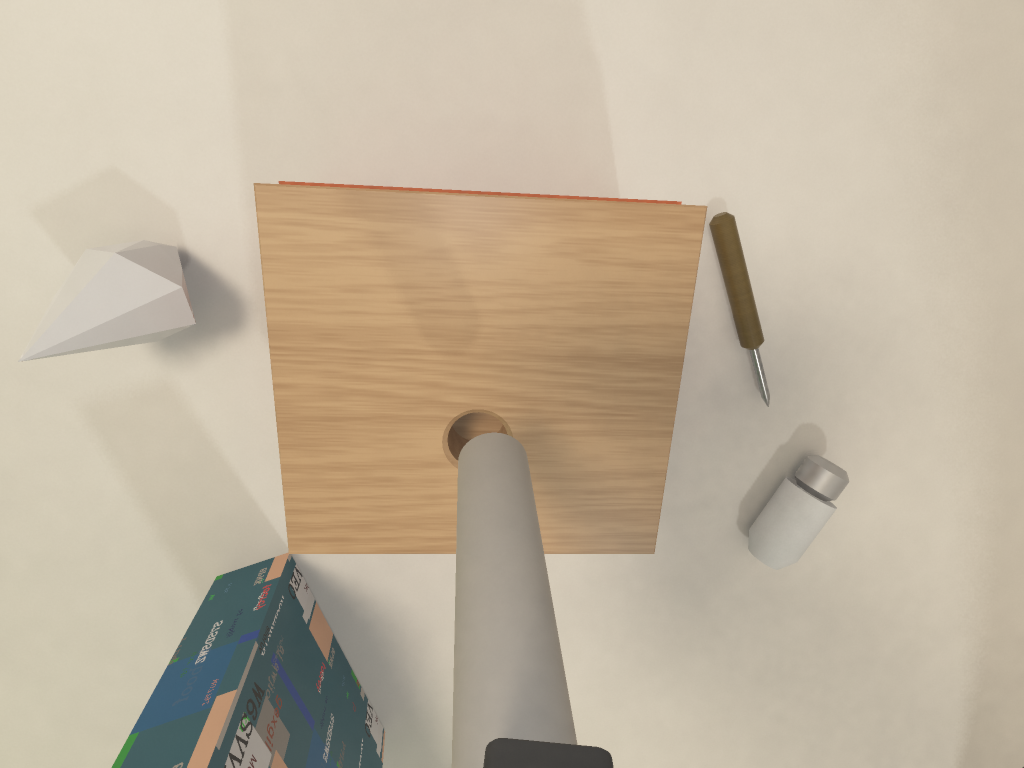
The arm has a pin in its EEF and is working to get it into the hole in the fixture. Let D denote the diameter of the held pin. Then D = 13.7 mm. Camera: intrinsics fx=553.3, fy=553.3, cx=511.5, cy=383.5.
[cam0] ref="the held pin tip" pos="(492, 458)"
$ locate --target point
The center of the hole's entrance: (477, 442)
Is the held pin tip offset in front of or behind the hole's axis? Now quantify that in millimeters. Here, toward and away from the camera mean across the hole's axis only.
in front, 7.7 mm

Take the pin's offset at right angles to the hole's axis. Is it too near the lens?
Yes

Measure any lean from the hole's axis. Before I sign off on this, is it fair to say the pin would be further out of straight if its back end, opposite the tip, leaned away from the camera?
Yes

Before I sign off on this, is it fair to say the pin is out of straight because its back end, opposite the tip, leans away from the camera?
Yes
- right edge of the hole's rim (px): (508, 440)
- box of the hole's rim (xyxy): [447, 414, 508, 469]
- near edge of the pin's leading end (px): (491, 434)
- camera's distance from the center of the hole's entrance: 13.7 cm
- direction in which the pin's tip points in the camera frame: [-0.07, -0.45, 0.89]
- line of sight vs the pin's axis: 35°
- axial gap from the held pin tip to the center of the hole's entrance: 24.6 mm
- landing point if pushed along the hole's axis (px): (489, 412)
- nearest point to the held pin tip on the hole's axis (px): (479, 493)
